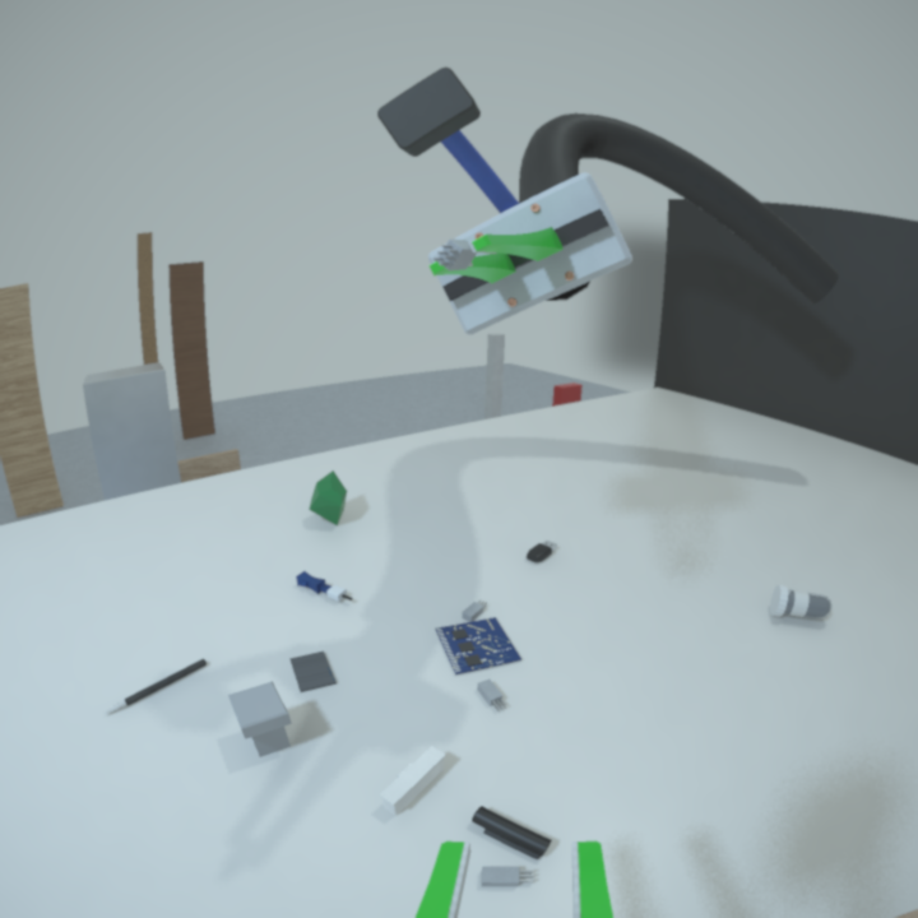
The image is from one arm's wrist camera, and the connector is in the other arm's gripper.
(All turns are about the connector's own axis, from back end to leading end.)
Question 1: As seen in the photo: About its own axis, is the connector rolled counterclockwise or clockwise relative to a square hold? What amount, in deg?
counterclockwise, 28°
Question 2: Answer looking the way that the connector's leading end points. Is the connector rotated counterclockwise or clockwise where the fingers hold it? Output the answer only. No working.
clockwise
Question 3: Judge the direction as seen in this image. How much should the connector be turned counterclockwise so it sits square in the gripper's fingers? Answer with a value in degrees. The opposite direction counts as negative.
-28
